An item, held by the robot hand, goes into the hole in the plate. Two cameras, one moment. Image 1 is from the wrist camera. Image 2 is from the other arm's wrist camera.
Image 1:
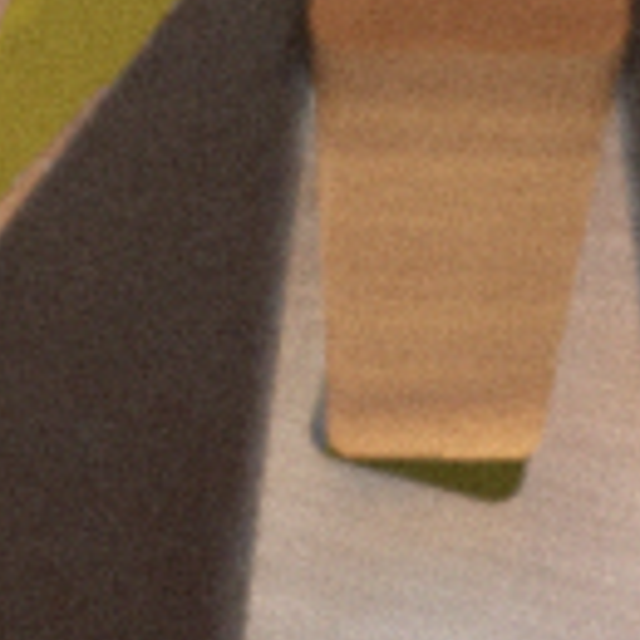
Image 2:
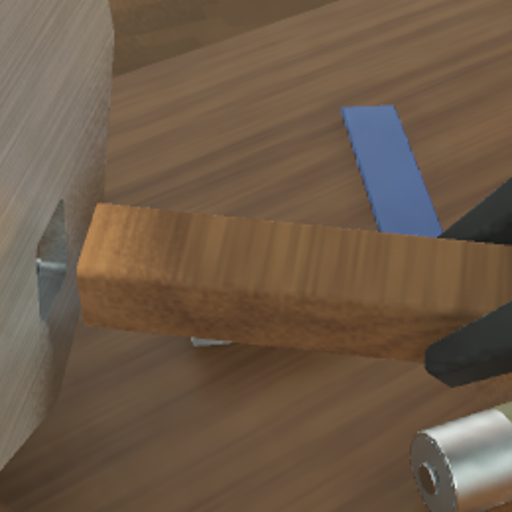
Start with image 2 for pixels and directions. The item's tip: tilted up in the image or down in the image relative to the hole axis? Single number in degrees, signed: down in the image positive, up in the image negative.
0
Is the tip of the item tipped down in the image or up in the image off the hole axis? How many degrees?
0 deg
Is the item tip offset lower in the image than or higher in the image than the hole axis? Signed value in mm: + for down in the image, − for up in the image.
-0.3
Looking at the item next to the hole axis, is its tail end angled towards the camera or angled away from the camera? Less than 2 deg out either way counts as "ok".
ok
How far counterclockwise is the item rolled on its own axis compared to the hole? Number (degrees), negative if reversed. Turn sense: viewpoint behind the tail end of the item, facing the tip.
15
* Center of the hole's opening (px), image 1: [437, 371]
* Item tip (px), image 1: [436, 347]
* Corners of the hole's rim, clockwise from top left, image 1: [362, 238], [568, 294], [516, 511], [301, 451]
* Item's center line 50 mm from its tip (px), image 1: [453, 122]
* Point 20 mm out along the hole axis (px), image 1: [441, 296]
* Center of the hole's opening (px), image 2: [52, 261]
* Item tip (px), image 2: [92, 264]
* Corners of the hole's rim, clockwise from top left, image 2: [63, 193], [67, 272], [41, 332], [35, 249]
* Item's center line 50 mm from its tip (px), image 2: [361, 293]
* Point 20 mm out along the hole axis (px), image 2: [158, 272]
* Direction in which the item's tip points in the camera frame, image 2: [-0.99, -0.09, 0.09]
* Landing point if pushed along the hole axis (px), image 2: [52, 260]
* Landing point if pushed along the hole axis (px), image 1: [434, 373]
